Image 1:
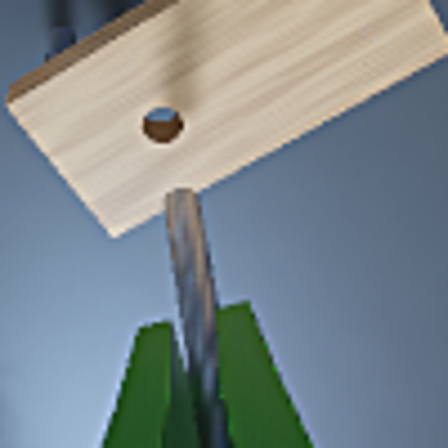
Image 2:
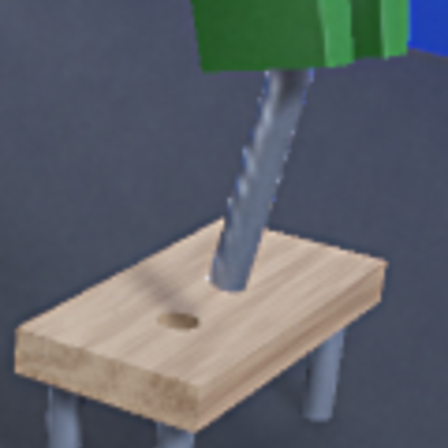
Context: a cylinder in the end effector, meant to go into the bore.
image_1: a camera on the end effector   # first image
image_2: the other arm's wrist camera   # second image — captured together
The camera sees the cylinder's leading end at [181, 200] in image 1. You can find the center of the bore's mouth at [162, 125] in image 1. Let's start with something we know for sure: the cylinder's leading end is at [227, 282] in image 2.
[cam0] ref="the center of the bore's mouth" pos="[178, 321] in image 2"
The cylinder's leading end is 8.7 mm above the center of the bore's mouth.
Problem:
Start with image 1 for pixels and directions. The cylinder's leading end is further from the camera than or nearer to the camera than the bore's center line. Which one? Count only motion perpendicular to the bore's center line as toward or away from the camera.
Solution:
further

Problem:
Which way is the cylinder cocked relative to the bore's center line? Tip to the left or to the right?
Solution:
left

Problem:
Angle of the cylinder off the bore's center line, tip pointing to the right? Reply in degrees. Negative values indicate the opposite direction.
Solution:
-2

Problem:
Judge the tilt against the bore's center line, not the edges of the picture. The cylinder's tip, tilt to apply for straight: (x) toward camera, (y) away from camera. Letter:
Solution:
y

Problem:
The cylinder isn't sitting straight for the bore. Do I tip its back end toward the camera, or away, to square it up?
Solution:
Toward
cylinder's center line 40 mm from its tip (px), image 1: [218, 426]
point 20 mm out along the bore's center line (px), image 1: [170, 198]
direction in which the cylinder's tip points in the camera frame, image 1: [-0.09, -0.71, 0.70]
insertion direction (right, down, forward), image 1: [-0.04, -0.57, 0.82]
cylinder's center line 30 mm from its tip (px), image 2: [287, 79]
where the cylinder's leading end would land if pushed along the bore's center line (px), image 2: [220, 340]
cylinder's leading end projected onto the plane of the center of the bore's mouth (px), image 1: [177, 169]

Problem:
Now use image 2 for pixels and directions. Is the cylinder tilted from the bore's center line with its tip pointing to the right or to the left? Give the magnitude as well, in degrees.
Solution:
left, 8°

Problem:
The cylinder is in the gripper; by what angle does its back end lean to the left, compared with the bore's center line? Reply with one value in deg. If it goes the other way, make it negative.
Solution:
-8
